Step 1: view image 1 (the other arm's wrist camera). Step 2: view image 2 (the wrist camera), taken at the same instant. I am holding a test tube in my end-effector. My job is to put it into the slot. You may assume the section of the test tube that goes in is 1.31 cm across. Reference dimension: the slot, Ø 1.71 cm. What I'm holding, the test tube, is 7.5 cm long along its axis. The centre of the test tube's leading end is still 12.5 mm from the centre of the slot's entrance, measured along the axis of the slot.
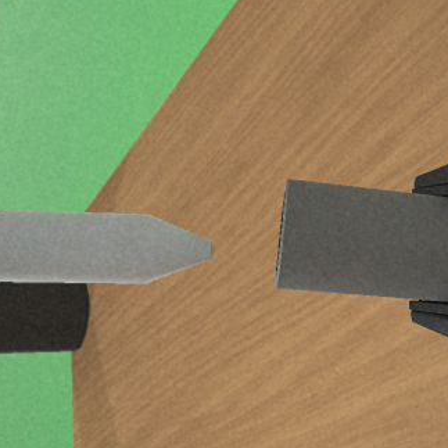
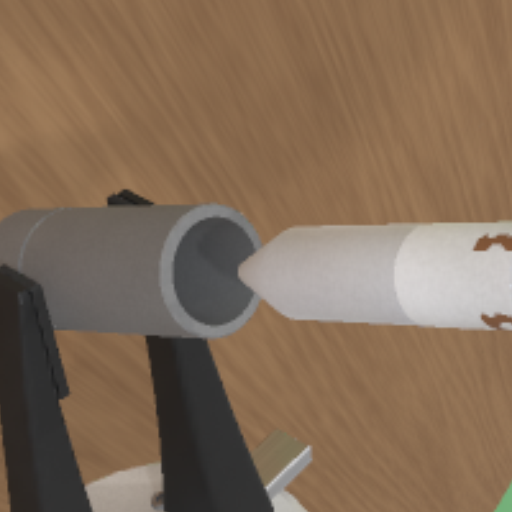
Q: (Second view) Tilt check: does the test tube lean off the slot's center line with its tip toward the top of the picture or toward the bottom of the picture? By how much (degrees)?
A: 0°
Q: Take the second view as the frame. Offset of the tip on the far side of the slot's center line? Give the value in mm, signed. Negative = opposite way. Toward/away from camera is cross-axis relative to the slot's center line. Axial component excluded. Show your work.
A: The second view: tip at (247, 272), slot at (217, 271)
The first view: tip at (211, 250), slot at (280, 233)
Let g be the gap along the axis, d the offset away from the second view's camera, and s the offset downward in the second view
s ≈ 0.0 mm
In the second view it looks 4.2 mm out along the axis: 0.66 g + 0.75 d = 4.2
In the first view it looks 12.6 mm out along the axis: 1.0 g - 0.01 d - 0.02 s = 12.6
Solving: g = 12.5 mm, d = -5.4 mm
So: -5.4
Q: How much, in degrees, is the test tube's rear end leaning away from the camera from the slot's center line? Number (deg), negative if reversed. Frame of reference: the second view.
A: -5
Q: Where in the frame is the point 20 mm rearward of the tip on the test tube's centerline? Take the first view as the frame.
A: (101, 247)
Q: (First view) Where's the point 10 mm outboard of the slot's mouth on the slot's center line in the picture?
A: (226, 227)
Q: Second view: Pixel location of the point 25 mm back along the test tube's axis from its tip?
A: (365, 273)
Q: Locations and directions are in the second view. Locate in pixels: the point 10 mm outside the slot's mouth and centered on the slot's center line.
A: (262, 272)
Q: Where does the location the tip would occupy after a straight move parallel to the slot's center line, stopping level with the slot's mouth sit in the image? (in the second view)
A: (189, 271)
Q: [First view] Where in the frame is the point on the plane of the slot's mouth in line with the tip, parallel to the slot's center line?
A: (277, 256)
